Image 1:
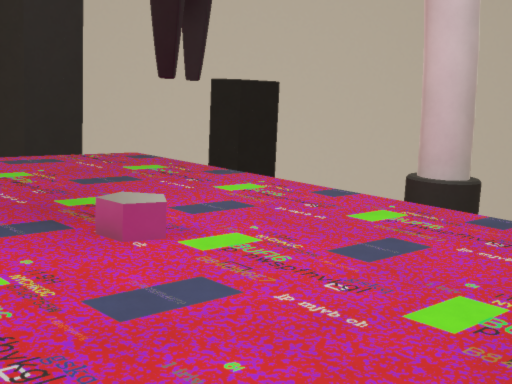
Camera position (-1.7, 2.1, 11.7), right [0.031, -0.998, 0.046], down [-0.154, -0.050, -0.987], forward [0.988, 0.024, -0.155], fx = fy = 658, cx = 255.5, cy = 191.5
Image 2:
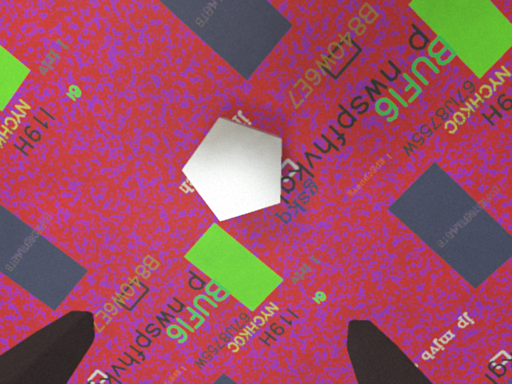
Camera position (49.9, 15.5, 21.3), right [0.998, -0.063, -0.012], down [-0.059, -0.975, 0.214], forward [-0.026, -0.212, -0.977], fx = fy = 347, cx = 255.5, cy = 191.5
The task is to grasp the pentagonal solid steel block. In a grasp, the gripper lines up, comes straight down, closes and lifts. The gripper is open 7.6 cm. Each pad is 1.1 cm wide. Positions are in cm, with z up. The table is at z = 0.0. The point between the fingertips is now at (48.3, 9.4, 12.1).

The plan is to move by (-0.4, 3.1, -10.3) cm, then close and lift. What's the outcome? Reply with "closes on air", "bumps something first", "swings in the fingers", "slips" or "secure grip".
secure grip
